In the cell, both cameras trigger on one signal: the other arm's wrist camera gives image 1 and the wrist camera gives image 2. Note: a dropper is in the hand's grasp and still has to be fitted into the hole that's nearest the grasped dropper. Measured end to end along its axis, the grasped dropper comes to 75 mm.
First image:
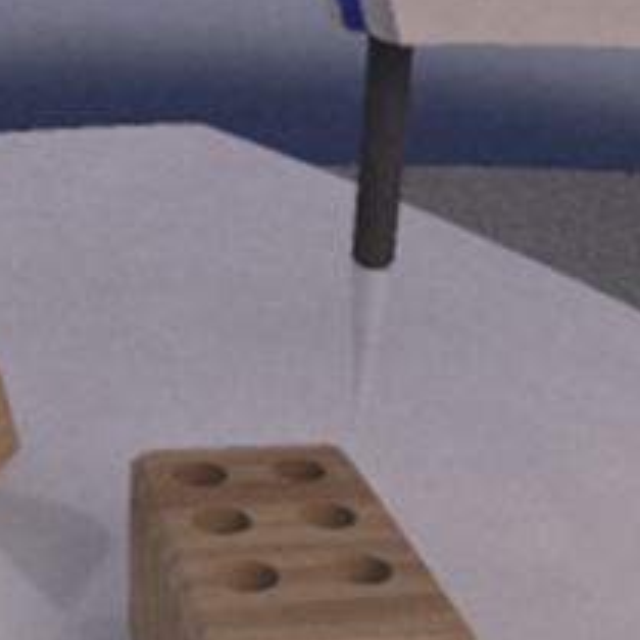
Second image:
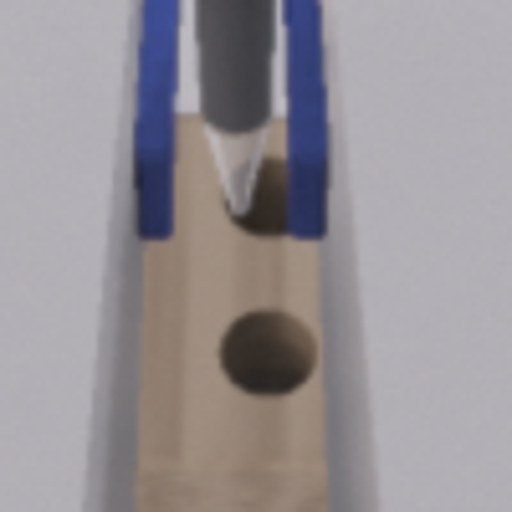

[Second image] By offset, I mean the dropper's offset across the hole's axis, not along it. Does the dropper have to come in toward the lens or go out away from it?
in

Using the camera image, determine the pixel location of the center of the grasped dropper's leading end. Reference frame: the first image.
(357, 407)

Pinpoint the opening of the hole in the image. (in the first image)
(360, 569)

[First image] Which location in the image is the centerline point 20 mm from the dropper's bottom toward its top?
(371, 266)

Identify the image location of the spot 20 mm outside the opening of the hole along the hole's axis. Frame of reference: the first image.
(375, 445)

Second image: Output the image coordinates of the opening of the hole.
(268, 352)

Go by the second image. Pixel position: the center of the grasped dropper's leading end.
(239, 209)

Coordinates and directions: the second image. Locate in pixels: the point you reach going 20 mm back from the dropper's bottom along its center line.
(237, 108)

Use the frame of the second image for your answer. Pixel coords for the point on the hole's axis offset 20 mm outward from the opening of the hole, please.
(271, 283)

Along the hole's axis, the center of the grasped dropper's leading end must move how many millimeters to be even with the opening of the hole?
26.9 mm

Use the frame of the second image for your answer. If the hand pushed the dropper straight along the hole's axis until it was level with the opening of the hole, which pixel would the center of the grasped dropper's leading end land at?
(239, 313)

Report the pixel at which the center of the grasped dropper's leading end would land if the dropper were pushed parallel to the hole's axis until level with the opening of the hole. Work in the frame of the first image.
(339, 580)
